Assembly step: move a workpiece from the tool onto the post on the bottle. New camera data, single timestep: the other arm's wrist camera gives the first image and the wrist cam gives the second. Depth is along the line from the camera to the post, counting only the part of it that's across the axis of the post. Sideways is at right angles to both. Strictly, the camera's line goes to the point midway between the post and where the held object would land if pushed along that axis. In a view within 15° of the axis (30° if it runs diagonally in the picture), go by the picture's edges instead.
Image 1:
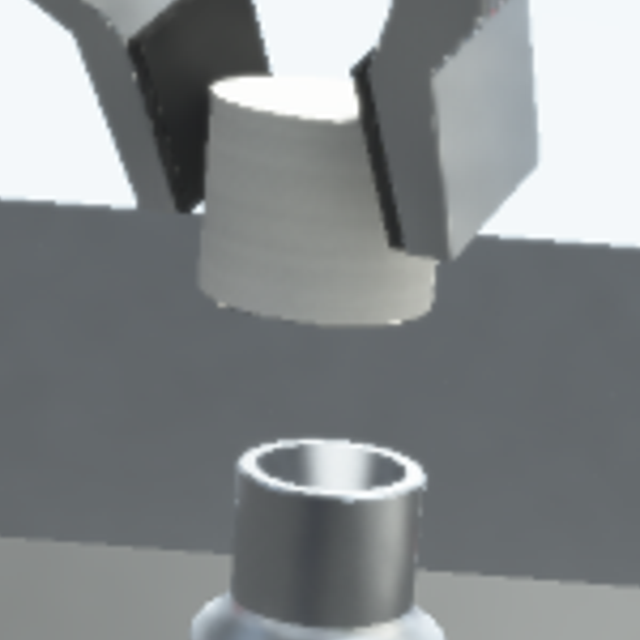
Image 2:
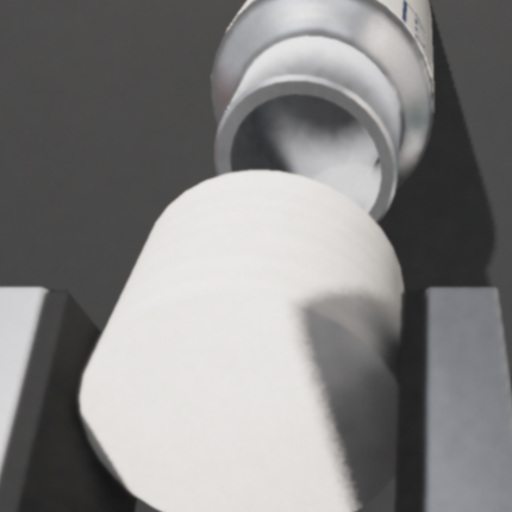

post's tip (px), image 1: x=331, y=466
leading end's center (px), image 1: x=314, y=294
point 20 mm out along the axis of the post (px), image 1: x=343, y=300
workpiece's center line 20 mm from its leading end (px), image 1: x=331, y=116
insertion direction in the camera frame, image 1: [-0.07, 0.93, 0.37]
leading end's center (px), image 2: x=276, y=291
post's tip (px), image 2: x=306, y=170
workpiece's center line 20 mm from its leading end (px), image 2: x=252, y=414
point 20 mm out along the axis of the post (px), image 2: x=284, y=249
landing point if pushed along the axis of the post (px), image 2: x=300, y=203
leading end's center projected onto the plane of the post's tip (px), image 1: x=302, y=472
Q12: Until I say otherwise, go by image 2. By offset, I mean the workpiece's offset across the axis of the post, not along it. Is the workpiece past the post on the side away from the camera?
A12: Yes
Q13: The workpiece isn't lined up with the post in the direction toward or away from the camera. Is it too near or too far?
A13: Too far
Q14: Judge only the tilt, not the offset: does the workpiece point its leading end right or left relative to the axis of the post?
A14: left
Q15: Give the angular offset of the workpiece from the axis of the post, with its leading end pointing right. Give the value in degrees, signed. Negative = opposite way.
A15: -2.2
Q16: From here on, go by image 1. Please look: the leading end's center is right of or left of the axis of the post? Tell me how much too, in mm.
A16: left, 3.4 mm
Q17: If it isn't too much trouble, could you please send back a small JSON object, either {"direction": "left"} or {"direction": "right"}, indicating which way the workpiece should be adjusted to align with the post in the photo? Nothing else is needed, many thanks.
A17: {"direction": "right"}
